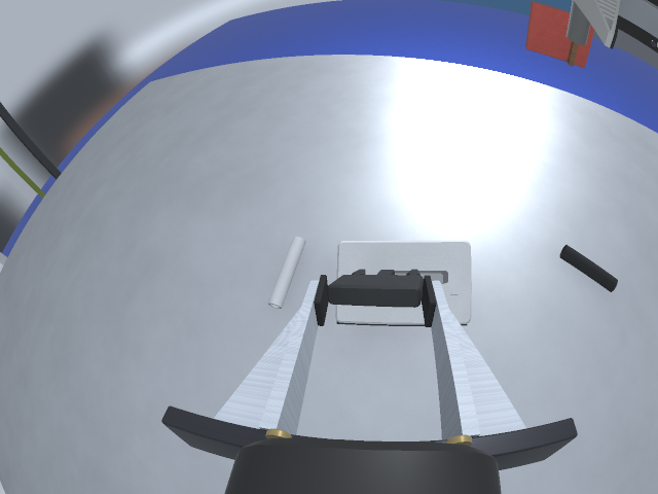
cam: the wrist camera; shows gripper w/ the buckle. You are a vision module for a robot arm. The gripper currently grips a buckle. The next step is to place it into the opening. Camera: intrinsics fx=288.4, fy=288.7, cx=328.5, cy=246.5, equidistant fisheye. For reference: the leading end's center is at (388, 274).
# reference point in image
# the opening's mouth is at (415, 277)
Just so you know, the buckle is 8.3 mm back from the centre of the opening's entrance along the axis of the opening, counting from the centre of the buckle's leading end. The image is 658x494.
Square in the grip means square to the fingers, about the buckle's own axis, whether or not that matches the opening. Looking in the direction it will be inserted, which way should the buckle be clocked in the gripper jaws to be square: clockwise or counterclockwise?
Clockwise
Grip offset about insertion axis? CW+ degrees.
-3°
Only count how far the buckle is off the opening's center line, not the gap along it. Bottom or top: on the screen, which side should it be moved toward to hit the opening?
bottom
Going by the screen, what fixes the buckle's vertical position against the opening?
Bring it lower
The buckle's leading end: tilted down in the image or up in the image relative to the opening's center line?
up
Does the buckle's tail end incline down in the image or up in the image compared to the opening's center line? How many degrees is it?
down, 17°
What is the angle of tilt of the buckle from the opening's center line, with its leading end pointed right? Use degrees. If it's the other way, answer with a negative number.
9
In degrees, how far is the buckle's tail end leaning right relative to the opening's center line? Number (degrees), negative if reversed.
-9
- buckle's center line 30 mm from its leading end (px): (375, 291)
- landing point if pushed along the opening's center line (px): (388, 275)
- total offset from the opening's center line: 14.7 mm
